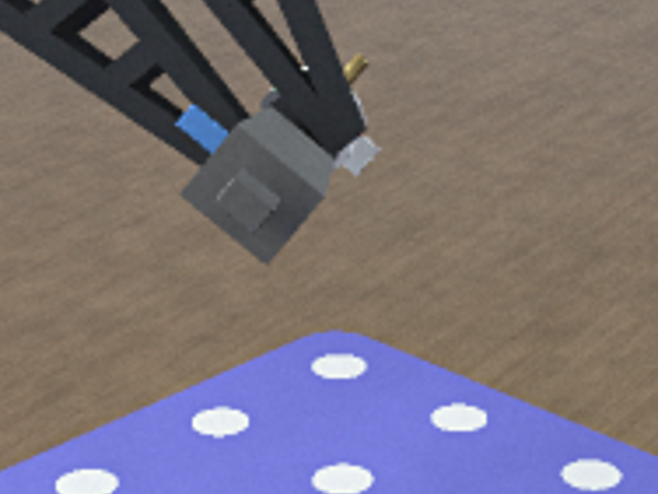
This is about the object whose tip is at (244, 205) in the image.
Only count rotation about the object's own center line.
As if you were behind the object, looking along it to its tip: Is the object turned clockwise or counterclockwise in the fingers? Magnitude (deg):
clockwise, 11°

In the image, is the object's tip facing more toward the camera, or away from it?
toward

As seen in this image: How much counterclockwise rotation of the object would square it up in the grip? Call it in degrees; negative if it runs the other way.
-11
